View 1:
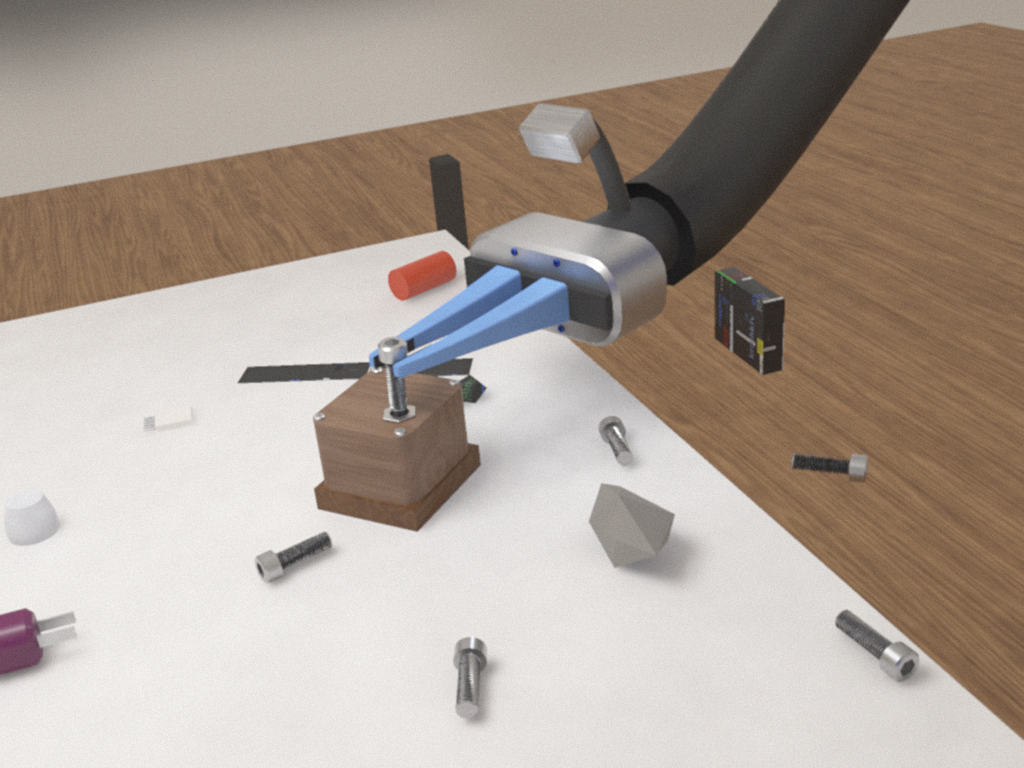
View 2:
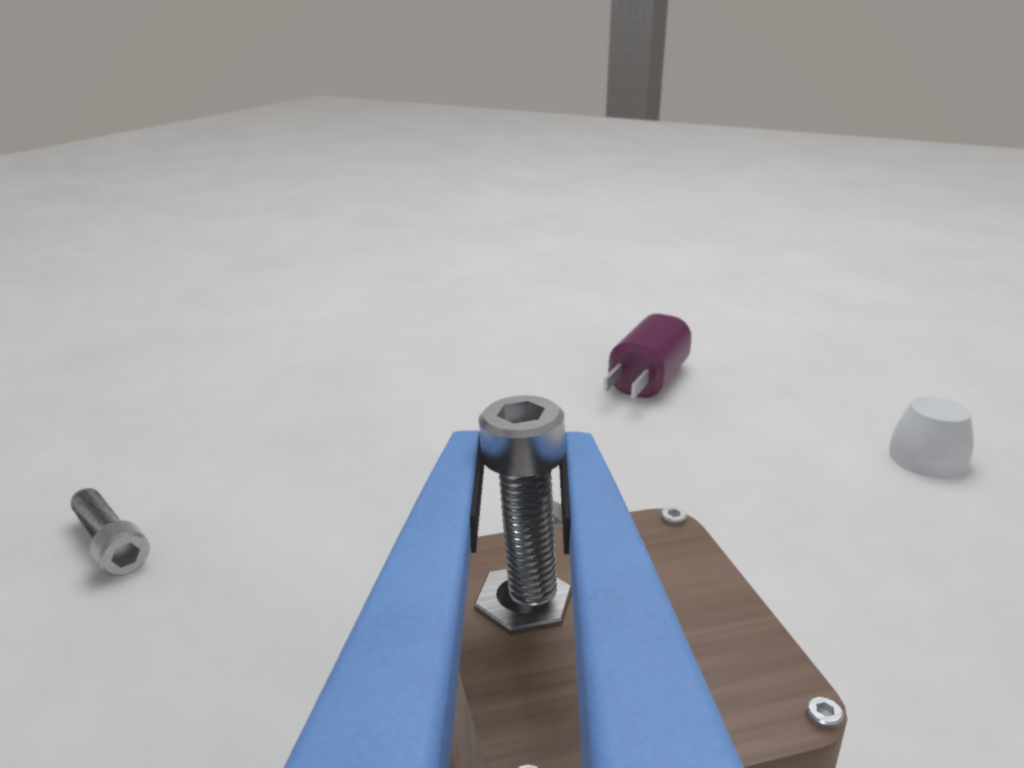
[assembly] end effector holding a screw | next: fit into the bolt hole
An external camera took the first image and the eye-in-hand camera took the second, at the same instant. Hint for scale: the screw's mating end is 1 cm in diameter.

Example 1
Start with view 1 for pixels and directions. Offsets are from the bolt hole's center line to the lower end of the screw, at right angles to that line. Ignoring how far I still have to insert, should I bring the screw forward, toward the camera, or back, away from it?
I should bring it forward.
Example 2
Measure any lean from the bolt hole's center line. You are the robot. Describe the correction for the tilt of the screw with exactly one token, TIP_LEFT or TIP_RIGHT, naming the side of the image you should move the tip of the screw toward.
TIP_RIGHT
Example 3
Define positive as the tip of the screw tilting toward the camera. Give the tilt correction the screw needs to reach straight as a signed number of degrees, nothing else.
3
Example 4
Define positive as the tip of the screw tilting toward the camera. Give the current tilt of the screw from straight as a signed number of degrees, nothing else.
-3
